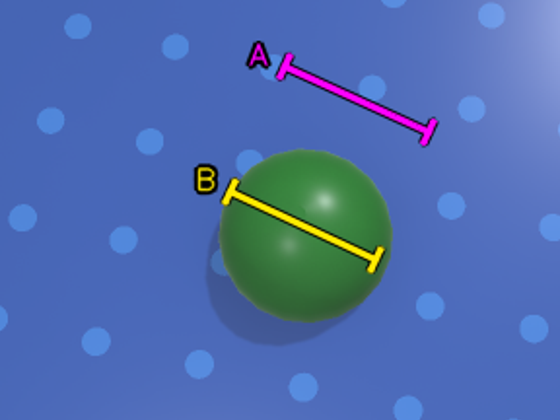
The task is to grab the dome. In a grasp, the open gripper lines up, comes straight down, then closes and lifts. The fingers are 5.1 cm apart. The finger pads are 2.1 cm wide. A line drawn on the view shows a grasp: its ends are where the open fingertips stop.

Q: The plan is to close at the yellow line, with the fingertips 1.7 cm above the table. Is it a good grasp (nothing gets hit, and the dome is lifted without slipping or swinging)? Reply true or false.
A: false
